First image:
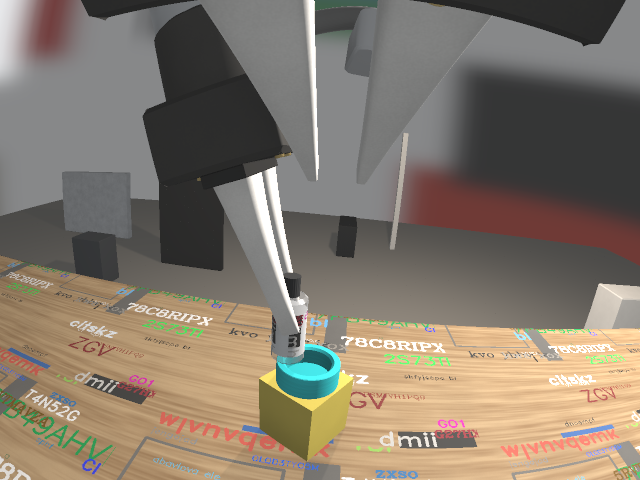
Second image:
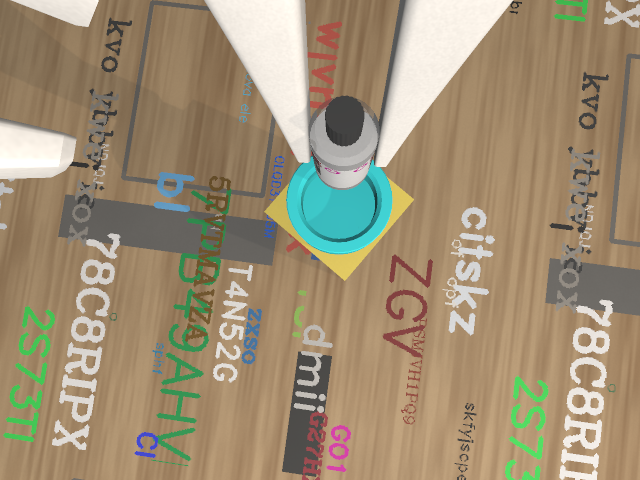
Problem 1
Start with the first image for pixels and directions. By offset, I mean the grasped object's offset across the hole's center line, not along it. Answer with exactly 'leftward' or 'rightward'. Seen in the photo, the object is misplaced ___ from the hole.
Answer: leftward

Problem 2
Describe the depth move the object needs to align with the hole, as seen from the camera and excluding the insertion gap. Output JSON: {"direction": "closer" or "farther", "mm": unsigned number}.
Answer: {"direction": "closer", "mm": 0.7}

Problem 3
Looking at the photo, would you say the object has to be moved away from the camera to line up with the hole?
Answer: No
